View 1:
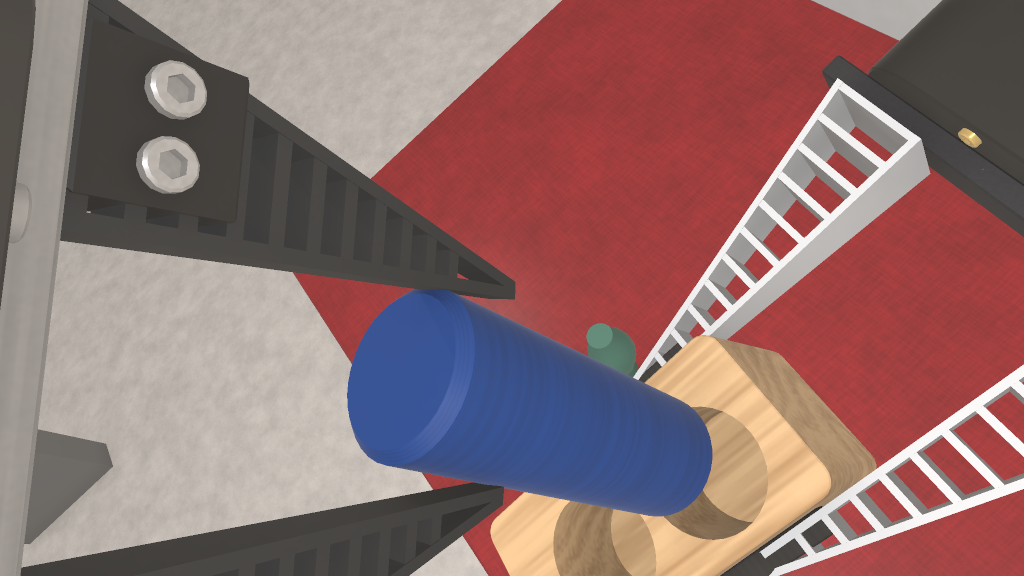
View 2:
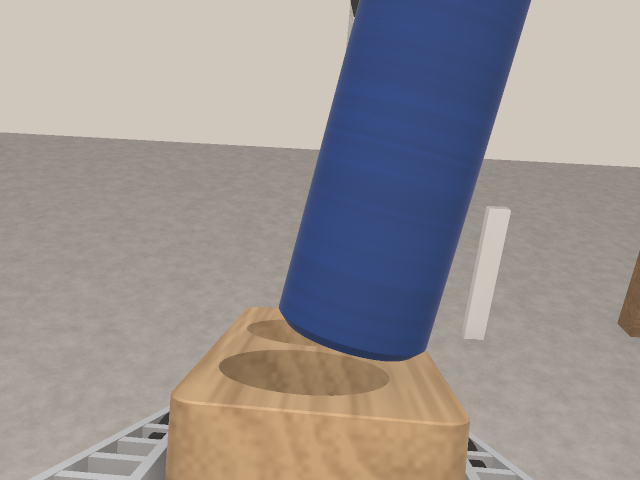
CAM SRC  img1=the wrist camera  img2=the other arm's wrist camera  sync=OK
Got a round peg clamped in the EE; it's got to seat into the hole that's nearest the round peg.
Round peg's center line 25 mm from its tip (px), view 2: (384, 211)
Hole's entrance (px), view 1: (702, 471)
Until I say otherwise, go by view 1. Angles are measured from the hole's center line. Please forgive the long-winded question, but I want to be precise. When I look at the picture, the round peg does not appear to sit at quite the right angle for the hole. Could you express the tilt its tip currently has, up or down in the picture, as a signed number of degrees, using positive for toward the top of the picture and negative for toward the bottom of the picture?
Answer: -12°
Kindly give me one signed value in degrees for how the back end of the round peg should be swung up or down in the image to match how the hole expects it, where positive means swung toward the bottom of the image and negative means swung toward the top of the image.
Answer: +12°
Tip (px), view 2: (349, 334)
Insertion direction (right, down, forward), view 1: [0.62, 0.15, 0.77]
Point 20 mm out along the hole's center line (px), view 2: (312, 265)
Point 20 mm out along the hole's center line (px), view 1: (667, 477)
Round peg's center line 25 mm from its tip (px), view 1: (606, 437)
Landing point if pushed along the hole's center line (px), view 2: (346, 368)
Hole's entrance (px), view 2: (304, 369)
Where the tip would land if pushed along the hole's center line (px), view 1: (671, 454)
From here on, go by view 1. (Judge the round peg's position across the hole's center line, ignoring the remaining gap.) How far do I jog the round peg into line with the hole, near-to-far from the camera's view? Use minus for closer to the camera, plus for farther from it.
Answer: -7 mm
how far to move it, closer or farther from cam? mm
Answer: closer, 7 mm
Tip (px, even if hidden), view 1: (659, 455)
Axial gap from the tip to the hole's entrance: 7 mm
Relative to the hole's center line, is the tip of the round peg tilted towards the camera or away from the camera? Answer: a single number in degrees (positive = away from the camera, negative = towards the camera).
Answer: 0
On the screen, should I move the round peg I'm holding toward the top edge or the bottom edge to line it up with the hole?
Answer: bottom
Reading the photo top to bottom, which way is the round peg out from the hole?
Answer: Toward the top
